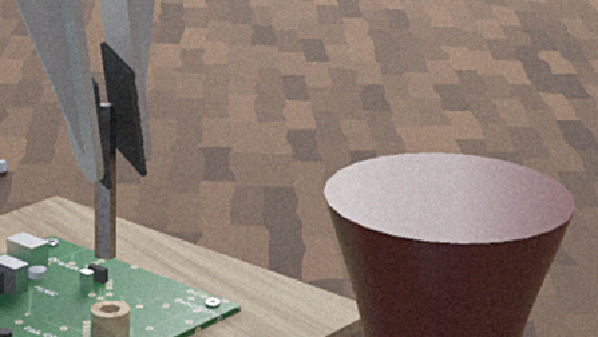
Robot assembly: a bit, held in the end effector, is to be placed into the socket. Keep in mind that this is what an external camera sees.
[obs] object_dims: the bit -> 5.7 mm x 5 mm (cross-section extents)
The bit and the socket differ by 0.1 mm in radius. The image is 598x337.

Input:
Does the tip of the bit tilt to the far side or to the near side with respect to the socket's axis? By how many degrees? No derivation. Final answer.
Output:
9 degrees to the near side

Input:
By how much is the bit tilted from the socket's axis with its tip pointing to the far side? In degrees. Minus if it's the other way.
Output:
-9

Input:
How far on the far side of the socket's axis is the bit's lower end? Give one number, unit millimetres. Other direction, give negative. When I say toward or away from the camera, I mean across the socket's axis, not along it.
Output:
4.4

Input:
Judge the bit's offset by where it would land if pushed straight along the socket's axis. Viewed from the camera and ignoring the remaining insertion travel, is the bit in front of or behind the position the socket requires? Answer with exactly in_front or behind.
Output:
behind

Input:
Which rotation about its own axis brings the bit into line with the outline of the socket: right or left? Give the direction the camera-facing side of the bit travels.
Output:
right
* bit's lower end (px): (105, 258)
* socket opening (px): (110, 308)
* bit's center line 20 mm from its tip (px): (105, 182)
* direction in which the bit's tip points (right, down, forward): [-0.01, 1.00, 0.10]
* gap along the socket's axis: 12.4 mm
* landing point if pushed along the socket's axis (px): (105, 301)
